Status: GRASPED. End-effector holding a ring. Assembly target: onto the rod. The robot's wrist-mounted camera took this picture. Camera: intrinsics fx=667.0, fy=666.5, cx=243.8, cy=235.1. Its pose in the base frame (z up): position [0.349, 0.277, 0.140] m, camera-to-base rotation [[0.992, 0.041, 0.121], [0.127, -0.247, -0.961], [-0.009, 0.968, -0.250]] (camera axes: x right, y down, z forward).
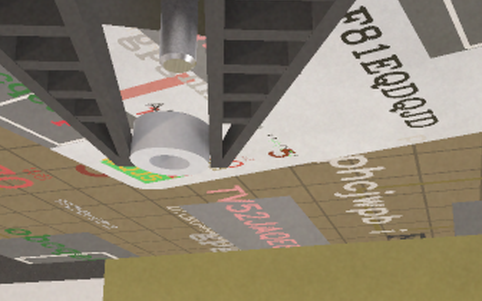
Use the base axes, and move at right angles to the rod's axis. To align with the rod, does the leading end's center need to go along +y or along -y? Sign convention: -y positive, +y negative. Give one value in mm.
-0.7
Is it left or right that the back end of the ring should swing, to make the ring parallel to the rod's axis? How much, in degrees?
right, 3°
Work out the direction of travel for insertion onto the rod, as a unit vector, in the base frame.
[0.00, 0.00, -1.00]
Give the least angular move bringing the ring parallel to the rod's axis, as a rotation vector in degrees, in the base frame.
[0, 3, 0]
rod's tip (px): (177, 66)
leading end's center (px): (172, 127)
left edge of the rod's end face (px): (162, 65)
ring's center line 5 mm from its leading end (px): (171, 147)
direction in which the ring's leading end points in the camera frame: [0.06, -0.97, 0.25]
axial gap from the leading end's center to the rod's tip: 15.2 mm
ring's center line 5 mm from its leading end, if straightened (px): (172, 147)
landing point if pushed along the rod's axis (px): (175, 67)
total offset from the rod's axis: 0.9 mm
